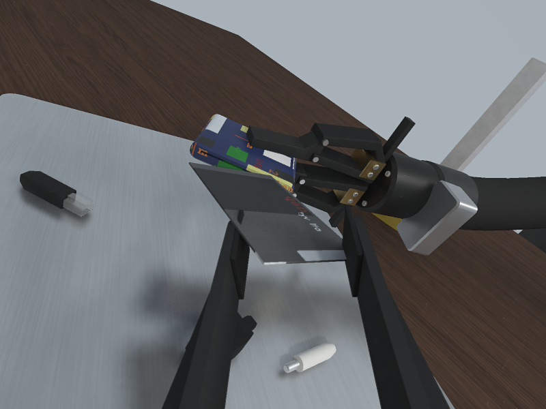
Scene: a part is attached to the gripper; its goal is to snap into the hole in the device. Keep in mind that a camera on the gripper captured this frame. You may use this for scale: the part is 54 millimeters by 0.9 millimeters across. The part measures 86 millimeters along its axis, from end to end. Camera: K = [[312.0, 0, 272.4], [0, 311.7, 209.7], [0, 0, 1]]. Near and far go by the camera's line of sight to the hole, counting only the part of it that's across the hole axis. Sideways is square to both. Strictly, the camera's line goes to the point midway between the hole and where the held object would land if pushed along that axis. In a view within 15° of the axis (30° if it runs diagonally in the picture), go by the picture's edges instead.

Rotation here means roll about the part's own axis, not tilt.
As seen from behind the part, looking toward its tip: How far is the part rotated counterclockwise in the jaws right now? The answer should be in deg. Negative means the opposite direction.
-28
